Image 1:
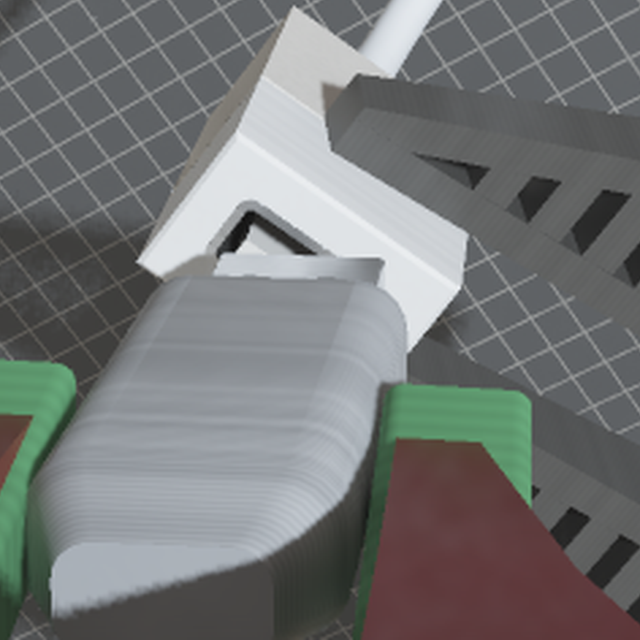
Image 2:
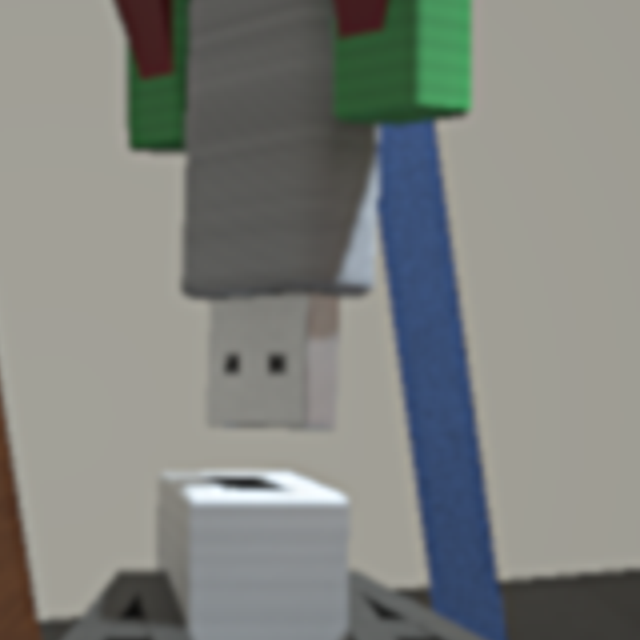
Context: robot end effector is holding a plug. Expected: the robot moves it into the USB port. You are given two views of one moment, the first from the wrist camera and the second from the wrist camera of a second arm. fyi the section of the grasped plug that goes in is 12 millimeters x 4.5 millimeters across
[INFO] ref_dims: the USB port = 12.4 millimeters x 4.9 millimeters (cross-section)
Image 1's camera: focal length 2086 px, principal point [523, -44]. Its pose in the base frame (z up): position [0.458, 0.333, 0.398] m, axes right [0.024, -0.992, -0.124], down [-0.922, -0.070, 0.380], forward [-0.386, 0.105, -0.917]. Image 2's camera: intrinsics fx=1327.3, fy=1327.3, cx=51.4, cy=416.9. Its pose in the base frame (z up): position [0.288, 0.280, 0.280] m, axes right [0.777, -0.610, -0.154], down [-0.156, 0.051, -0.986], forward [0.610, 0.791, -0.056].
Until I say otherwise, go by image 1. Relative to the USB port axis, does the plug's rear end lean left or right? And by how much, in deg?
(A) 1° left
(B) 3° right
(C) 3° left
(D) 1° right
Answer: C

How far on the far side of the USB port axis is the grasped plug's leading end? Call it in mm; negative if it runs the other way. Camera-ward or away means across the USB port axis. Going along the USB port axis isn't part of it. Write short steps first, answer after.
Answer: Image 1: tip at [304, 283], USB port at [298, 277]
Image 2: tip at [269, 428], USB port at [245, 483]
Let g be the gap along the axis, d the offset away from image 1's camera, and s the offset to the right in image 1
s ≈ 0.6 mm
In image 1 it looks 0.3 mm out along the axis: 0.42 g + 0.91 d = 0.3
In image 2 it looks 5.1 mm out along the axis: 0.99 g - 0.05 d - 0.09 s = 5.1
Solving: g = 5.1 mm, d = -2.0 mm
Final answer: -2.0

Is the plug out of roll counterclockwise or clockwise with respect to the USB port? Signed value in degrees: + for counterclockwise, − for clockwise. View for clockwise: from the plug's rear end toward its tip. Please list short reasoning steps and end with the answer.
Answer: Across its tip, its midline runs from [222, 280] to [385, 286]
Matched to the USB port, that would run from [237, 235] to [369, 331]
So it's rolled about 36° counterclockwise
Final answer: 36

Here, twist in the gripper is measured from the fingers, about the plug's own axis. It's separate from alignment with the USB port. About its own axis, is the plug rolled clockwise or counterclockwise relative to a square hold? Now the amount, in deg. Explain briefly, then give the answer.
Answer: Across its tip, its midline runs from [222, 280] to [385, 286]
Square in the fingers, that would run from [222, 277] to [385, 290]
So it's rolled about 3° counterclockwise
Final answer: 3° counterclockwise

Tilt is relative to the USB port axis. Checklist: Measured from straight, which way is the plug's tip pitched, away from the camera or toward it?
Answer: The tip is pitched 3° away from the camera.

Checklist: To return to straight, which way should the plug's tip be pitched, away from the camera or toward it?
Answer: The tip should be pitched 3° toward the camera.
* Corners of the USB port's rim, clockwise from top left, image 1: [249, 206], [383, 299], [345, 346], [212, 254]
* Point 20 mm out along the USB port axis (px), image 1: [259, 400]
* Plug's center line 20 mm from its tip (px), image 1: [255, 394]
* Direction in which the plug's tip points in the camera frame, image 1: [0.05, -0.20, 0.98]
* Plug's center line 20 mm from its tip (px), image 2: [276, 208]
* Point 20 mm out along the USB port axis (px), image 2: [249, 262]
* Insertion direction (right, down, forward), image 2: [-0.01, 1.00, 0.05]
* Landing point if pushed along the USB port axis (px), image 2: [268, 483]
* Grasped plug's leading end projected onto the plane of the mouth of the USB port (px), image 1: [312, 255]

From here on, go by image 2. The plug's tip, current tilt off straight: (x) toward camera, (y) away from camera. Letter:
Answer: x

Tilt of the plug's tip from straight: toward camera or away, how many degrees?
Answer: Toward, 4°

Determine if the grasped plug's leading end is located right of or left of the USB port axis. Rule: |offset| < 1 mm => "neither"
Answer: Right

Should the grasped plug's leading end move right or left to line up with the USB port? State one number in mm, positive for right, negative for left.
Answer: -2.0
